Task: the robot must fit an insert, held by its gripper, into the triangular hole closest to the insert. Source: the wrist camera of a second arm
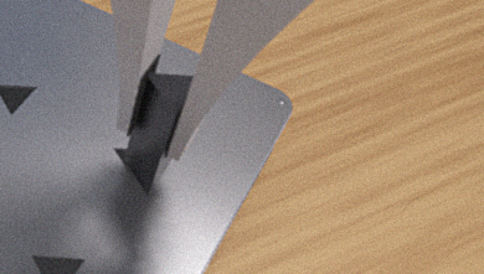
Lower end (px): (147, 172)
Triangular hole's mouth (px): (137, 160)
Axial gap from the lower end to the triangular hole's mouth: 1 mm
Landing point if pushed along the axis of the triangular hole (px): (147, 174)
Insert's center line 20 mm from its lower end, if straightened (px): (156, 137)
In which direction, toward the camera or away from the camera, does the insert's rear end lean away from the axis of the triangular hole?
Toward
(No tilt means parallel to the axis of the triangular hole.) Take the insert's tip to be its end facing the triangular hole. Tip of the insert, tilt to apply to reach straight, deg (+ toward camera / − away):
4°
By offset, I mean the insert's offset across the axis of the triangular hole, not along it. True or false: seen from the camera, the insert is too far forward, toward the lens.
True
